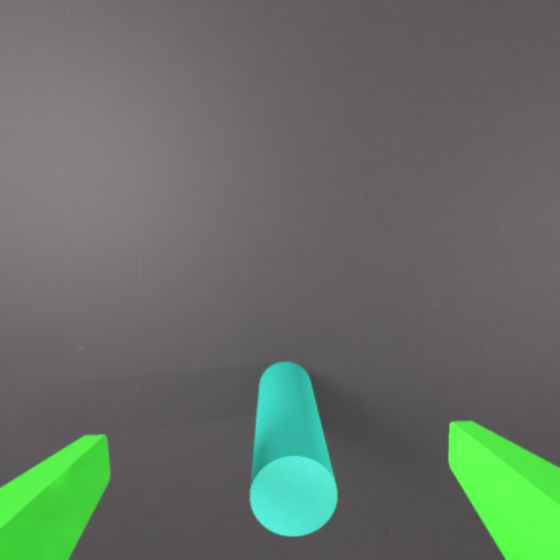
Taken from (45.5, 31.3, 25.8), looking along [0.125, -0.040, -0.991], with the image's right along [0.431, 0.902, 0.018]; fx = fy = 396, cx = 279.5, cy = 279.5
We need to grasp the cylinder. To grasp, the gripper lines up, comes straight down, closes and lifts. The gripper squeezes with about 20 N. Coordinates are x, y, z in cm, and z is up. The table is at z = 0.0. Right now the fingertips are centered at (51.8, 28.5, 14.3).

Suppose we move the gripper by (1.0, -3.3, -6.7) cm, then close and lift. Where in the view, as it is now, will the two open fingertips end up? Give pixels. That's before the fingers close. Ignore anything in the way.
(116, 422) and (334, 413)

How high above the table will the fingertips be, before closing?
7.5 cm

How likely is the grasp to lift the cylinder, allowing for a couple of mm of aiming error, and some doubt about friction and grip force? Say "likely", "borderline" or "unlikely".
unlikely
